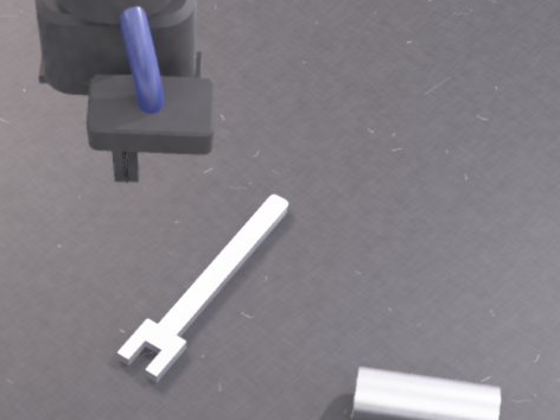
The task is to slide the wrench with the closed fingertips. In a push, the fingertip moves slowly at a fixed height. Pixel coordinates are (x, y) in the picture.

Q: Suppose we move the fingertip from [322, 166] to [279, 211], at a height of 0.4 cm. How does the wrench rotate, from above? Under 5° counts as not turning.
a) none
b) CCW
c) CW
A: a
